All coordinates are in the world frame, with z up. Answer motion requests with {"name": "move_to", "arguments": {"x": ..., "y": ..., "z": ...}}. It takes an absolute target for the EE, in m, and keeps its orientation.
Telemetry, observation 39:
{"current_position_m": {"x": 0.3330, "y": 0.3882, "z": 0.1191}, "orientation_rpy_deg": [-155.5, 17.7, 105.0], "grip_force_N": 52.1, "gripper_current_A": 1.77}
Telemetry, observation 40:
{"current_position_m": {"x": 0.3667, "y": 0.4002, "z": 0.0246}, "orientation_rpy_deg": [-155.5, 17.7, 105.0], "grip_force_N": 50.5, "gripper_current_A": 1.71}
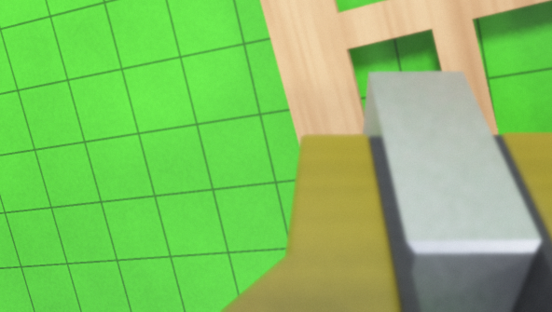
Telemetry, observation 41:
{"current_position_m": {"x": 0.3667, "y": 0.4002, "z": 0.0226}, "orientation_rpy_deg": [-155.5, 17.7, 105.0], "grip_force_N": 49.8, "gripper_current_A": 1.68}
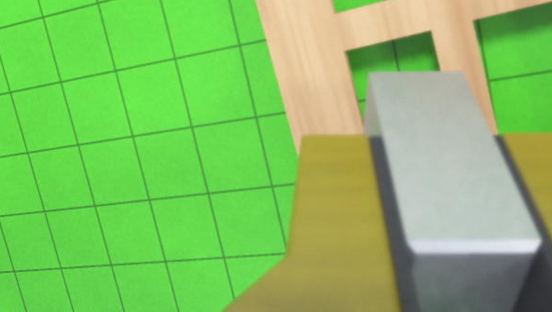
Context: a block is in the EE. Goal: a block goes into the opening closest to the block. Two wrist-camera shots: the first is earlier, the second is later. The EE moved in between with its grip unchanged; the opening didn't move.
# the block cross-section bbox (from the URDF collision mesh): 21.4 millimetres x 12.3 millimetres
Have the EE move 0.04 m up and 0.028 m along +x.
{"name": "move_to", "arguments": {"x": 0.3947, "y": 0.4002, "z": 0.0626}}
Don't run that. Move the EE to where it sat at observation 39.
{"name": "move_to", "arguments": {"x": 0.3330, "y": 0.3882, "z": 0.1191}}
